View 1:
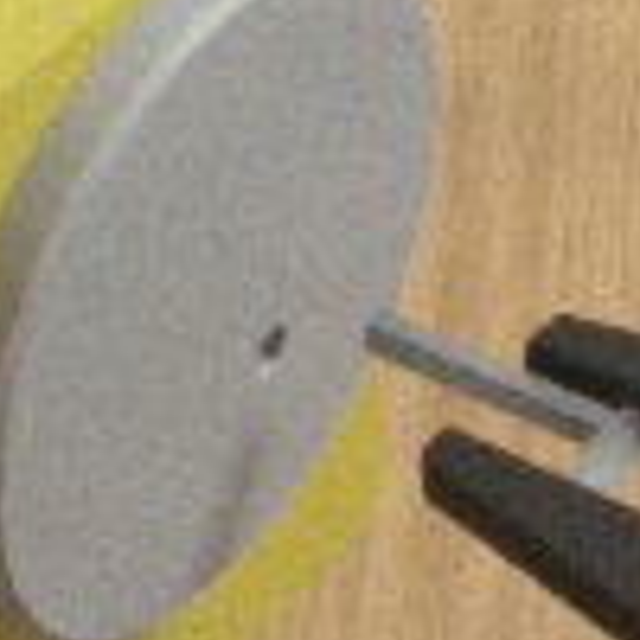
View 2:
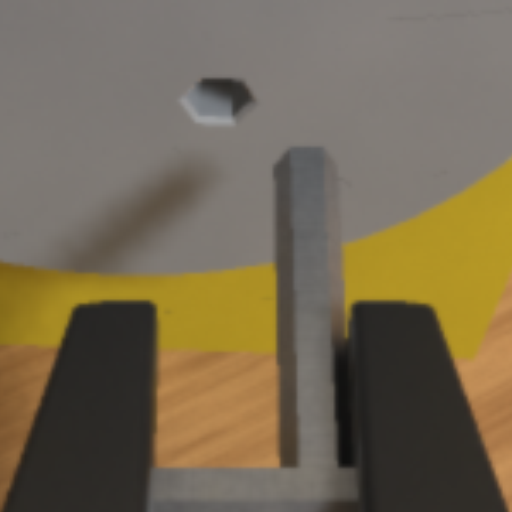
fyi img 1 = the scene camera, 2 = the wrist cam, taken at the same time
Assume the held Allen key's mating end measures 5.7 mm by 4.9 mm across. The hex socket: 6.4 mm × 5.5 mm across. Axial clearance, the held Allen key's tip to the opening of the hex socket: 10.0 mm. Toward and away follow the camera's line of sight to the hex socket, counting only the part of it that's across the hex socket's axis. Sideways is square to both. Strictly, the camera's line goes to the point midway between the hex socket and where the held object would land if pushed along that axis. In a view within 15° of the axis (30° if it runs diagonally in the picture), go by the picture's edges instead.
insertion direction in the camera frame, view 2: [-0.03, -0.85, 0.53]
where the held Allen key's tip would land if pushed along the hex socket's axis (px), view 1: (306, 295)
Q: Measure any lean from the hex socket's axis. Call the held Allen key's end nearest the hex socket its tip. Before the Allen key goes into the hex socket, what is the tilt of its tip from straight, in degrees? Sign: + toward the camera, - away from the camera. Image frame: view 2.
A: -6°
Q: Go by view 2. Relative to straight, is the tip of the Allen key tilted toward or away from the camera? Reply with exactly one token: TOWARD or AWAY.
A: AWAY
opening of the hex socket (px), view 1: (270, 352)
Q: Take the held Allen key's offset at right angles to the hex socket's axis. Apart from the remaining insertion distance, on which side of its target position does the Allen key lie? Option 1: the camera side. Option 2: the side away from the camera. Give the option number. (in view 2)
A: 1
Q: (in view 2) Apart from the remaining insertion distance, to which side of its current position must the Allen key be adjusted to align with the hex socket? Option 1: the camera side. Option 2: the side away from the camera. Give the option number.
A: 2
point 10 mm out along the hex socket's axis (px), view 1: (339, 388)
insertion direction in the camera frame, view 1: [-0.78, -0.31, 0.55]
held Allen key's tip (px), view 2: (305, 163)
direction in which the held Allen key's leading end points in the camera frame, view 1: [-0.75, -0.24, 0.62]
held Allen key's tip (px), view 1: (375, 330)
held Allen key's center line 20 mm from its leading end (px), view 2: (312, 341)
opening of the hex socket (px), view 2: (218, 101)
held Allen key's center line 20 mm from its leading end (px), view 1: (513, 391)
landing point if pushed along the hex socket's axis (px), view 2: (300, 77)
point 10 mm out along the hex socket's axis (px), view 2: (220, 187)
